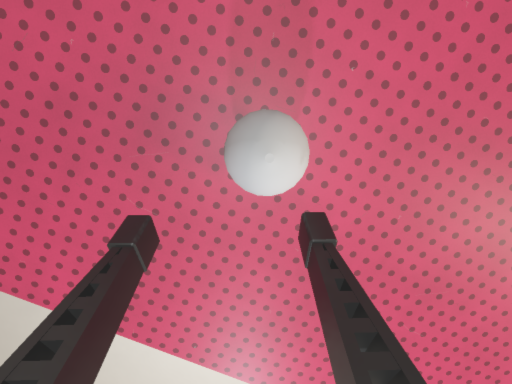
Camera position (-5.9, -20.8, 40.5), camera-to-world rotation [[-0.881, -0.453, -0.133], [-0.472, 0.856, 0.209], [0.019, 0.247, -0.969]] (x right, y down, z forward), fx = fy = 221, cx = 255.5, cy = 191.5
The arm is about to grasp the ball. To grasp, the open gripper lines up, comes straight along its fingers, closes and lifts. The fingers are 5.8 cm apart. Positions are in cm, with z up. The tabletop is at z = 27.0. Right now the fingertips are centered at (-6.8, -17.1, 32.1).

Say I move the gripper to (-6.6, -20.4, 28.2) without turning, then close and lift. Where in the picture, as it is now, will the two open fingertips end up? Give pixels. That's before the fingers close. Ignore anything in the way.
(206, 149) and (313, 148)

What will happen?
It's held firmly, and lifts cleanly.
